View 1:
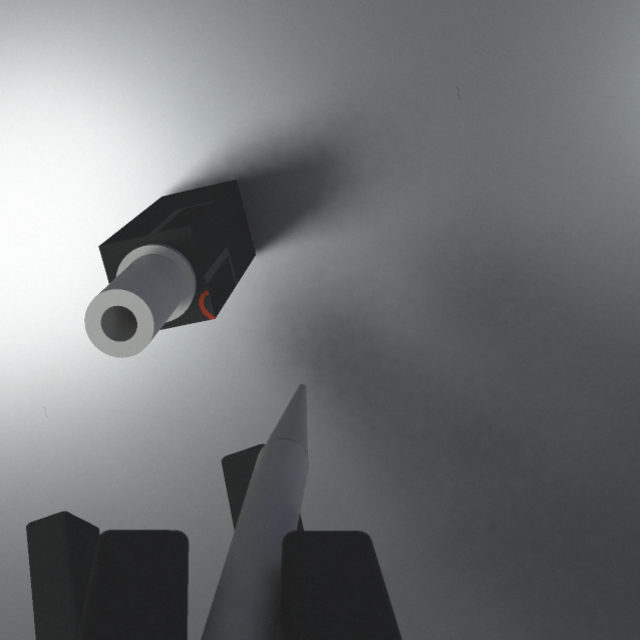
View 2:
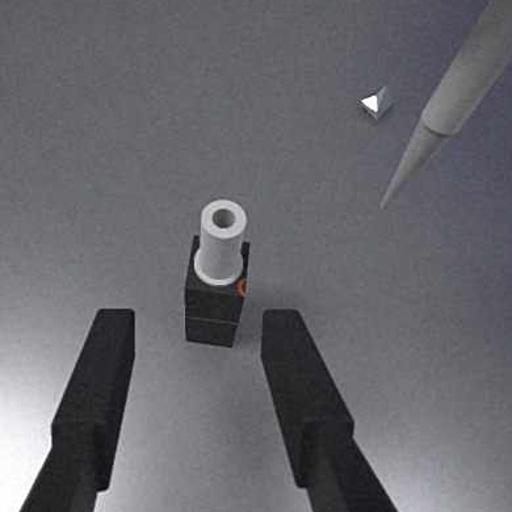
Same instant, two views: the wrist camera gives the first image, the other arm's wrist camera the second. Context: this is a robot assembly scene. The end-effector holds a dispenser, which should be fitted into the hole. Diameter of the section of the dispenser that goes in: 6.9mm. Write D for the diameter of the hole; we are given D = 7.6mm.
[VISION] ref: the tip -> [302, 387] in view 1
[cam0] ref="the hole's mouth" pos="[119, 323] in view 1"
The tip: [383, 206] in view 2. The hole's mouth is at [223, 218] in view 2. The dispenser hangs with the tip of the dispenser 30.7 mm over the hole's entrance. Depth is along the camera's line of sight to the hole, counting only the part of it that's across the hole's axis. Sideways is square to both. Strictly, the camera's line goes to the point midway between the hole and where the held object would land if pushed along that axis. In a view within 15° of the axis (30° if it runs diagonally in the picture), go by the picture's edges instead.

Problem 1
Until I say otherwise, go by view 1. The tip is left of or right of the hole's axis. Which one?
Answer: right

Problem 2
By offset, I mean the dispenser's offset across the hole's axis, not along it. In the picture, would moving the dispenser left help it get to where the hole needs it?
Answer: Yes

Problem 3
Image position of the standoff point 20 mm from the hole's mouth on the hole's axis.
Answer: [89, 355]

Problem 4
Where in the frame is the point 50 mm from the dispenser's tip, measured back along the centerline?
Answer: [266, 528]

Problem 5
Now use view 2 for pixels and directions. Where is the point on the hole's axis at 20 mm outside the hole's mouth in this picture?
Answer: [228, 180]

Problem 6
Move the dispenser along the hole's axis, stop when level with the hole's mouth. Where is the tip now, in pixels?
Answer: [347, 263]

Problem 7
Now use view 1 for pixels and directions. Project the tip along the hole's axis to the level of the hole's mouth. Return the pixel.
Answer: [319, 333]

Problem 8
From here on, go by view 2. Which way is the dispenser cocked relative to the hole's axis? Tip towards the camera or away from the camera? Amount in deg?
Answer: 0°
